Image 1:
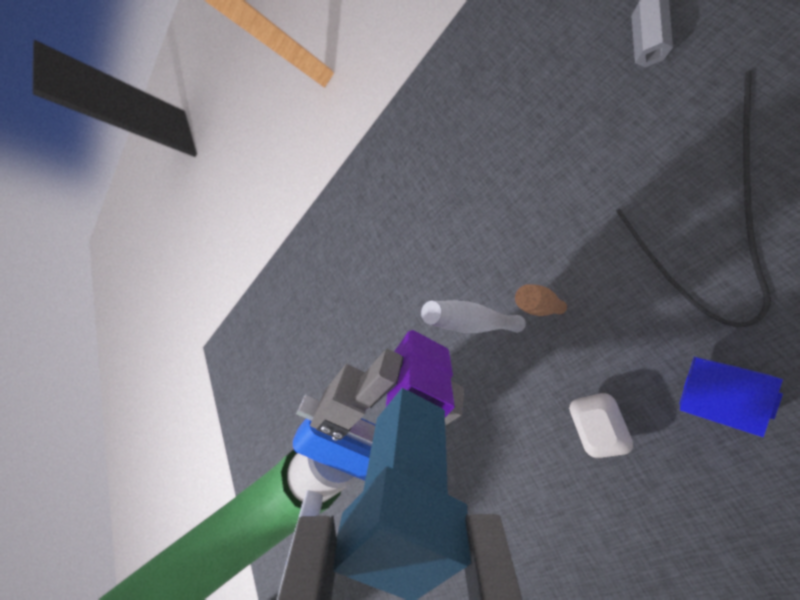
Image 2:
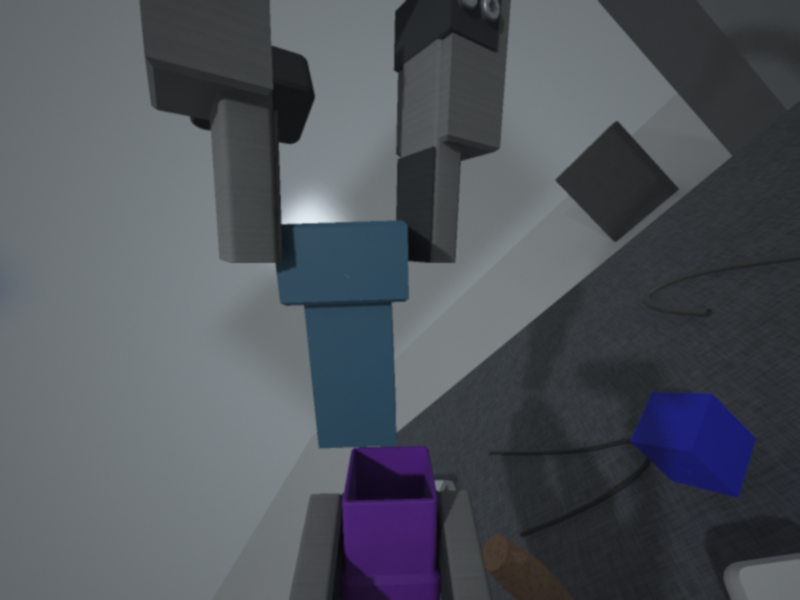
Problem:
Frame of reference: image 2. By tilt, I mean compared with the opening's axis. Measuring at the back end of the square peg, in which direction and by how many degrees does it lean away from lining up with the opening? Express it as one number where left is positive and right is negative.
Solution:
+2°
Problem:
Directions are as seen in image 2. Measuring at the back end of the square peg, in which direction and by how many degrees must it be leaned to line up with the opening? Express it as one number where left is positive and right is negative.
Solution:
-2°
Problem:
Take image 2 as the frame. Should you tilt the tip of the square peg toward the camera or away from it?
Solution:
toward
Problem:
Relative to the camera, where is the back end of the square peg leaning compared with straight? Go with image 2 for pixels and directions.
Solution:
Toward the camera
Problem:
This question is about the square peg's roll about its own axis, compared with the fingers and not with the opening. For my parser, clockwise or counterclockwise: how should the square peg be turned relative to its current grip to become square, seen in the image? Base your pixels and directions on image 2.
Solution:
counterclockwise
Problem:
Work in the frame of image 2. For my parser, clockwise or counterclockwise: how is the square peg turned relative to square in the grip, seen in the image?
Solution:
clockwise
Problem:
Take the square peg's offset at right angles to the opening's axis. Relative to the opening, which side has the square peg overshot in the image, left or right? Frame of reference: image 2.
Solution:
Left
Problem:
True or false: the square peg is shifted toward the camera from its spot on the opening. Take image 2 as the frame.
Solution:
False
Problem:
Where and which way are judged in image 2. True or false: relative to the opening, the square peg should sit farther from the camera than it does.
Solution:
False
